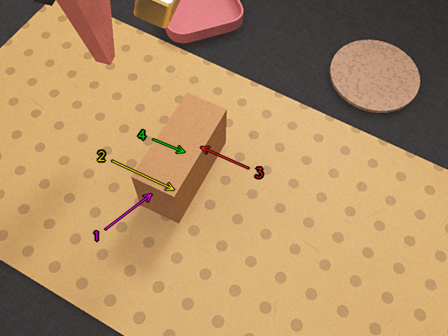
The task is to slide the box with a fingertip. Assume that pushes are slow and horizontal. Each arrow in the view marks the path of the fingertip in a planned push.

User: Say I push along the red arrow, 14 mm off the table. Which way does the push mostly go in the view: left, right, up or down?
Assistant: left

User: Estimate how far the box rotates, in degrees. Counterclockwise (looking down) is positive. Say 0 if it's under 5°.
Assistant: 22
